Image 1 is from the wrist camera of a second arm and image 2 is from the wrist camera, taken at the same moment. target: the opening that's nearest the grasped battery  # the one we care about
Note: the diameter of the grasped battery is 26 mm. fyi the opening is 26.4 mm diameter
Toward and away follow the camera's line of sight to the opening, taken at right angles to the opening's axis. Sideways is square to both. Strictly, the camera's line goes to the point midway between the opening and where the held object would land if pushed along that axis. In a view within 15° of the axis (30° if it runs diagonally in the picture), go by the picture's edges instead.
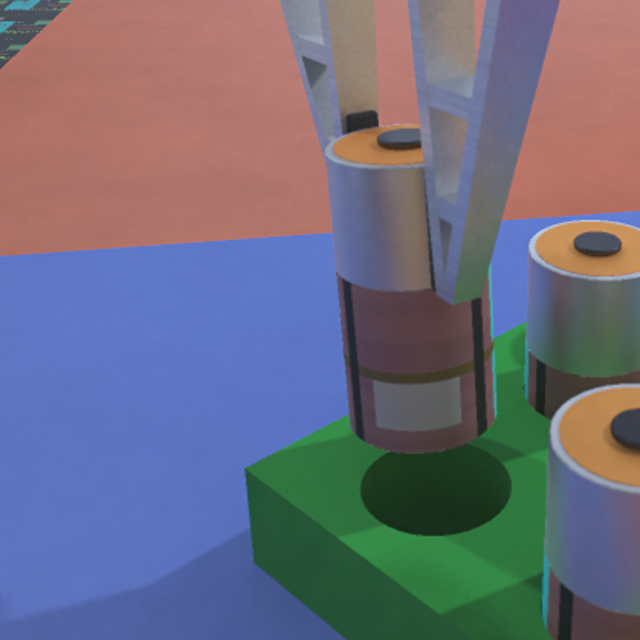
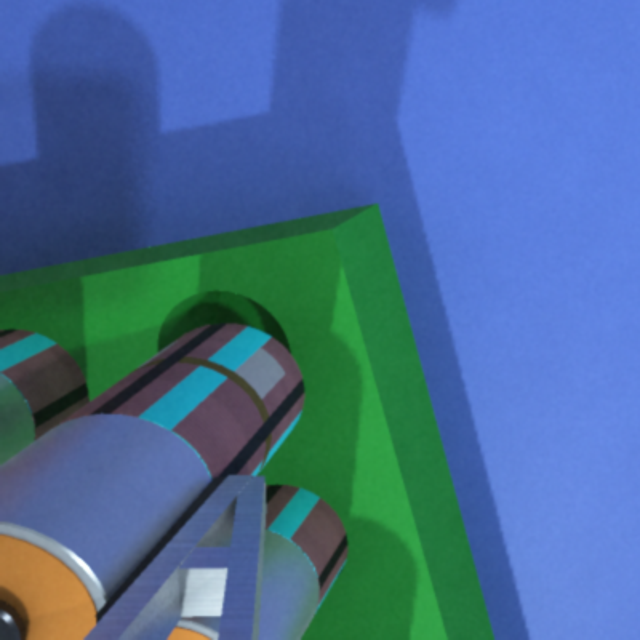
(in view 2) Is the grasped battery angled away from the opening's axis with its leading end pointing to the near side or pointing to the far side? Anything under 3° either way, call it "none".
far side
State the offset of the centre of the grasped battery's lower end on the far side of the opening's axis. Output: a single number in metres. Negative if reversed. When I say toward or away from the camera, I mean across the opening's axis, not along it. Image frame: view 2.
-0.005
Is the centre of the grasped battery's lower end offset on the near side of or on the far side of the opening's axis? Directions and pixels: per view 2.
near side
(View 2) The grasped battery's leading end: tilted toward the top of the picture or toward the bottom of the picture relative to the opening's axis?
up
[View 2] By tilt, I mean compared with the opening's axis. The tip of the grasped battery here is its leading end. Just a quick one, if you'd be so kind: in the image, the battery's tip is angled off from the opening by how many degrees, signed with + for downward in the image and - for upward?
-3°
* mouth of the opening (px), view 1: [436, 485]
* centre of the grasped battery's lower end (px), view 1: [423, 415]
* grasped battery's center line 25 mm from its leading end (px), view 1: [414, 285]
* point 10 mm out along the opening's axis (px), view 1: [435, 437]
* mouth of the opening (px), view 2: [224, 354]
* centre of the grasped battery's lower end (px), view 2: [231, 389]
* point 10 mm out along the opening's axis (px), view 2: [189, 380]
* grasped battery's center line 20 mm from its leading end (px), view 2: [161, 457]
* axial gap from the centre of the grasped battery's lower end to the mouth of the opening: 0.010 m
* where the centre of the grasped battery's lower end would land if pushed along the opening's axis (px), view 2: [262, 364]
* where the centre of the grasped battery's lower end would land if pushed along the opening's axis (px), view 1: [424, 460]
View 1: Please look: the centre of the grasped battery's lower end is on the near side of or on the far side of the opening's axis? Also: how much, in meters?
0.007 m to the far side
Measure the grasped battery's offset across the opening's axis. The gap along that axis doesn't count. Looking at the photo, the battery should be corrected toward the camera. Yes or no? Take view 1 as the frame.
Yes
